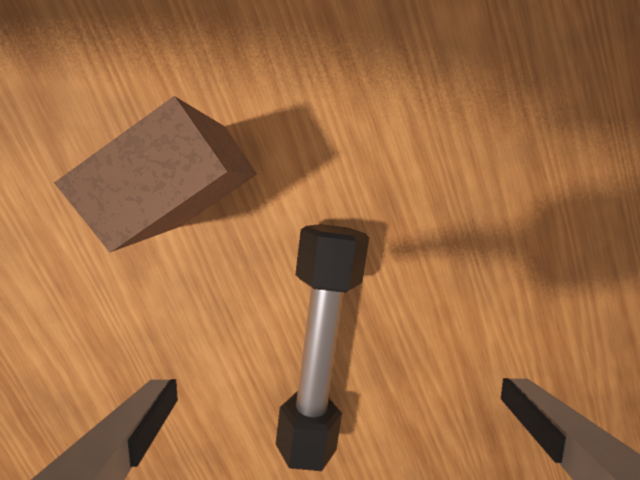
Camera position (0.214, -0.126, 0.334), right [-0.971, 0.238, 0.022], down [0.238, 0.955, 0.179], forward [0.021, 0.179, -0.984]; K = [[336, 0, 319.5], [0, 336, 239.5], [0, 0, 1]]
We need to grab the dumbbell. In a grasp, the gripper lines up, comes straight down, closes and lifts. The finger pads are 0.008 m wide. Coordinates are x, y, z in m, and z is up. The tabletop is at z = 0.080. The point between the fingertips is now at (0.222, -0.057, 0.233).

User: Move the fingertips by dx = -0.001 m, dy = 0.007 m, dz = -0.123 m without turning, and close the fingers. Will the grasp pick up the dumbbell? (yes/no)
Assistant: no

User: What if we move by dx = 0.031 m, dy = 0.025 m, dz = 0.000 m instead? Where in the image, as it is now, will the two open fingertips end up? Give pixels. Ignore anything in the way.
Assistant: (112, 474) and (423, 471)

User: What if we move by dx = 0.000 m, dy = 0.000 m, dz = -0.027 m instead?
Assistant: (203, 348) and (464, 347)

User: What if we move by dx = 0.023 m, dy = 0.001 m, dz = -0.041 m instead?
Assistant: (164, 346) and (402, 346)

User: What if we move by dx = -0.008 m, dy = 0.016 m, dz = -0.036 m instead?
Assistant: (238, 367) and (478, 367)
